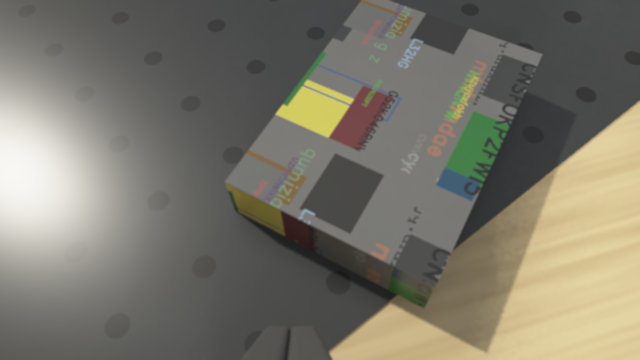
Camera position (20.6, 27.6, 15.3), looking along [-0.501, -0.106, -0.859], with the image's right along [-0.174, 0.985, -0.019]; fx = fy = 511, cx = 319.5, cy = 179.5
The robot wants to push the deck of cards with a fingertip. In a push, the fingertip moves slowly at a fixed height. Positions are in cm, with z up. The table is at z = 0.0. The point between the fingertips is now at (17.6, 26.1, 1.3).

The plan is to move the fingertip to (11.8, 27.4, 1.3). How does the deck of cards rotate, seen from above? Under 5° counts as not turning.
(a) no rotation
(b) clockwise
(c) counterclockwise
a
